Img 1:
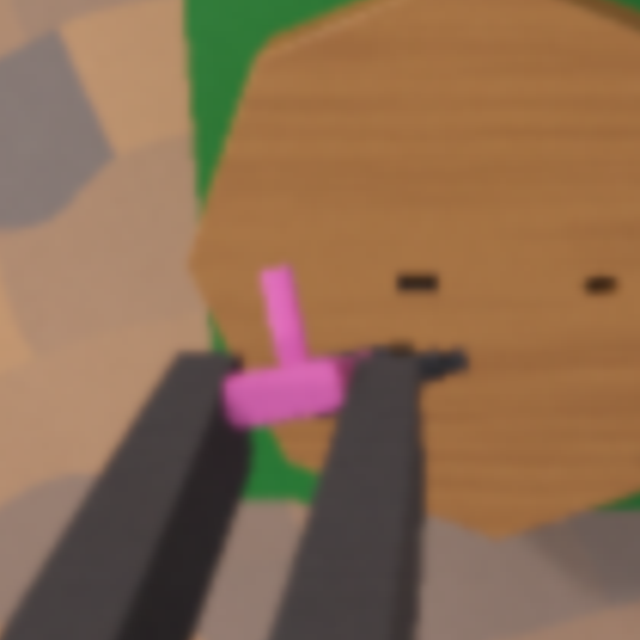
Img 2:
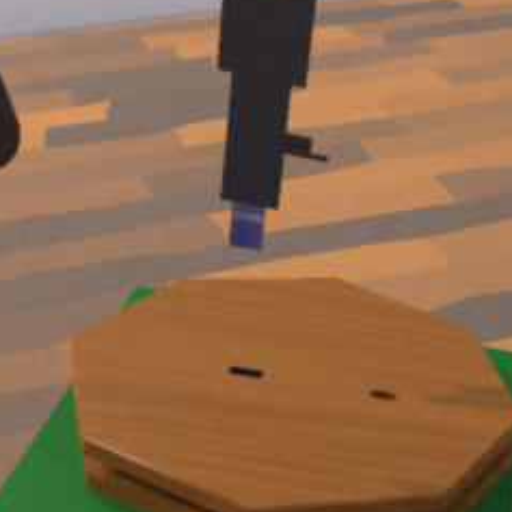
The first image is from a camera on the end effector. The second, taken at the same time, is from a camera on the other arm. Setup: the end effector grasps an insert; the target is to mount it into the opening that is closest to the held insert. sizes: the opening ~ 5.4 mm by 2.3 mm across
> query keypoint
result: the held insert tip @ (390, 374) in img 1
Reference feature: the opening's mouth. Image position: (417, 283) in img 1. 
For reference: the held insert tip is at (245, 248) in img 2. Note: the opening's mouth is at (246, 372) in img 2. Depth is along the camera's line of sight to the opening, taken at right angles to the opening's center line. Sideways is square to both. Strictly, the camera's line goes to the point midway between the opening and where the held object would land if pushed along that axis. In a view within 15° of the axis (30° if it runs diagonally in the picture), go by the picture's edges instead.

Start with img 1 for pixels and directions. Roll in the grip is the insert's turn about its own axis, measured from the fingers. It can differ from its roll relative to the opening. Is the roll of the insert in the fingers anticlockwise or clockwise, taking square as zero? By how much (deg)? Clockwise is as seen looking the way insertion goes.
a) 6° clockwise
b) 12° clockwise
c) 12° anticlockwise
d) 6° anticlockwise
c
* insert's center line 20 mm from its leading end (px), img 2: (258, 110)
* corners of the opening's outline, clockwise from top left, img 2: (231, 366), (263, 371), (260, 378), (228, 372)
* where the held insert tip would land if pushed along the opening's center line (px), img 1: (417, 295)

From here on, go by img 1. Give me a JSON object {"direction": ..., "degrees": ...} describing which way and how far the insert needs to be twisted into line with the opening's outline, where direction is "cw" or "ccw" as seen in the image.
{"direction": "cw", "degrees": 12}

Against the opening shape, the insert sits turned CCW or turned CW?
CCW

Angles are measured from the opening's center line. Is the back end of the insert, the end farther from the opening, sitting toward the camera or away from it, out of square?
Toward the camera

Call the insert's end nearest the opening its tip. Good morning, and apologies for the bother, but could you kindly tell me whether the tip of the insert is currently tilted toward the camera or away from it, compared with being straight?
Away
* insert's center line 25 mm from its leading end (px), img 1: (352, 381)
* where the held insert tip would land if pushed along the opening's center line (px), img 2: (244, 376)

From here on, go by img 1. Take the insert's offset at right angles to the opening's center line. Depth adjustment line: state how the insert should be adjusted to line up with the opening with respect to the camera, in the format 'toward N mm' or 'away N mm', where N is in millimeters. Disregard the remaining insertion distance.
toward 1.5 mm
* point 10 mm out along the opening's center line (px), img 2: (246, 318)

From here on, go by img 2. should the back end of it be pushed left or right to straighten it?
left

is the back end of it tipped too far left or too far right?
right

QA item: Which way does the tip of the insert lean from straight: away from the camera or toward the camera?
The tip leans 24° toward the camera.

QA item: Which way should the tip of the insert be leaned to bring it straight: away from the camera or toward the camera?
The tip should be leaned 24° away from the camera.
